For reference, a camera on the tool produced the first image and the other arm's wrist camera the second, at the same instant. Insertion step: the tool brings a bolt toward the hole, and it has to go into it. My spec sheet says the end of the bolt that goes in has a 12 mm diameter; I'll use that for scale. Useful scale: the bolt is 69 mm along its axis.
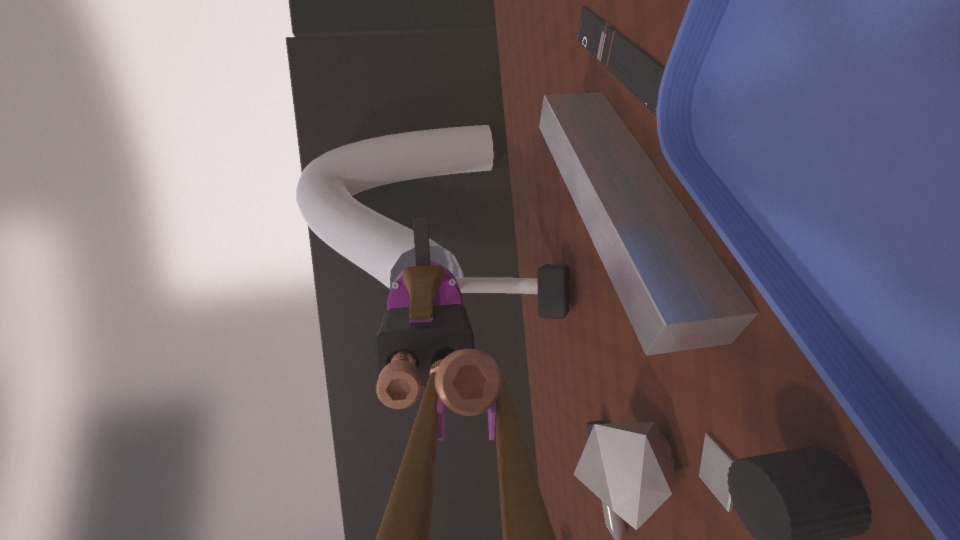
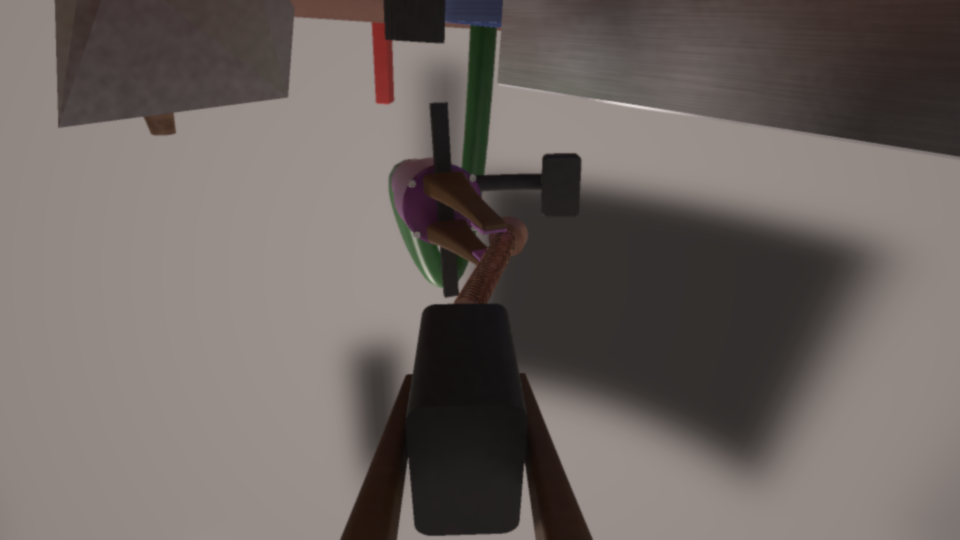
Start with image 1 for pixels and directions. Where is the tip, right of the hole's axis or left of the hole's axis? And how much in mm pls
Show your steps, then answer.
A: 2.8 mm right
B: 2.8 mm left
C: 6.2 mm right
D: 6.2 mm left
Tip at (442,373), hole at (447,361)
Gap along the axis ≈ 20.8 mm
Pushed straight in, it lands at (441,356)
Its miss has a component of 5.7 px left
Scale that way ≈ 2.07 px/mm
Offset = 5.7 / 2.07 = 2.8 mm
=> B

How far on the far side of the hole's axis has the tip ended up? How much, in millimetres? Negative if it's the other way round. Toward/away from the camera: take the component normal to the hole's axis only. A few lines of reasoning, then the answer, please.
Image 1: tip at (442,373), hole at (447,361)
Image 2: tip at (466,310), hole at (458,335)
Let g be the gap along the axis, d the offset away from image 1's camera, and s the offset to the right in image 1
s ≈ -2.8 mm
In image 1 it looks 4.6 mm out along the axis: 0.36 g + 0.93 d + 0.02 s = 4.6
In image 2 it looks 9.6 mm out along the axis: 0.57 g + 0.01 d + 0.82 s = 9.6
Solving: g = 20.9 mm, d = -3.1 mm
=> -3.1

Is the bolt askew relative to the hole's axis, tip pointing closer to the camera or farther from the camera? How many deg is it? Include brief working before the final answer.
Tip at (442,373)
50 mm back along its center line: (460,378)
If it were straight, that would be at (446,434)
The difference has a component of 48.9 px closer to the camera
At about 2.88 px/mm, that's 48.9 / 2.88 = 17.0 mm
Its rear end leans asin(17.0 / 50) = 20° that way, so its tip points farther from the camera
=> Farther, 20°
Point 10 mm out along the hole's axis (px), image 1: (448,369)
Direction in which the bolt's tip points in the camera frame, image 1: [-0.20, 0.19, 0.96]
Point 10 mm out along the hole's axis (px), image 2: (458,319)
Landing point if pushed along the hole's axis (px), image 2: (467,342)
